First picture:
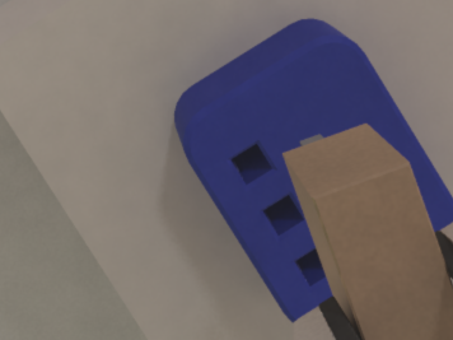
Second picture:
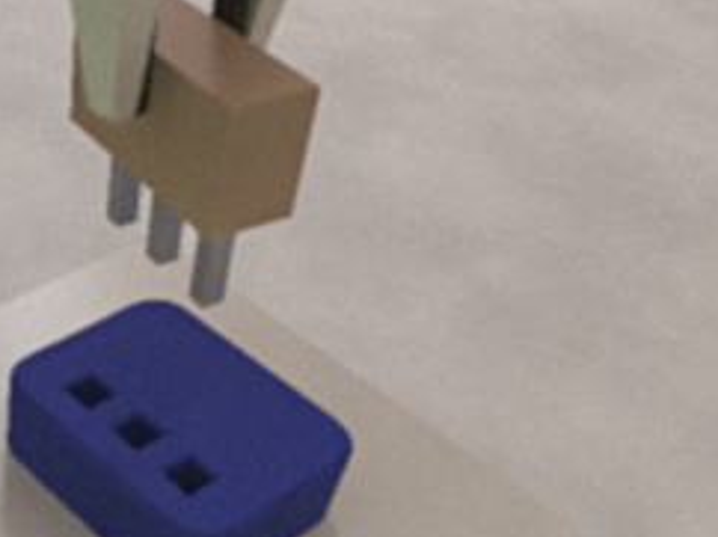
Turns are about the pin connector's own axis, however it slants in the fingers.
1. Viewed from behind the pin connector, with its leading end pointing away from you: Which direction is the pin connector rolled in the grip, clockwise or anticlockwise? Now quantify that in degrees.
clockwise, 12°
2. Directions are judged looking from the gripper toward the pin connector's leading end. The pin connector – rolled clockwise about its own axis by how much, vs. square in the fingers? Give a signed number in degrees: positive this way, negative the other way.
12
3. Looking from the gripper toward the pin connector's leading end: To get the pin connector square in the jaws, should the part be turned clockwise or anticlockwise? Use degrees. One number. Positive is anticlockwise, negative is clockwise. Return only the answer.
12
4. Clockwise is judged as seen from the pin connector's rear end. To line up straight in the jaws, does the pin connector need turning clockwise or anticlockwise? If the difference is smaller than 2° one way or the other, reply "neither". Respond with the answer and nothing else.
anticlockwise
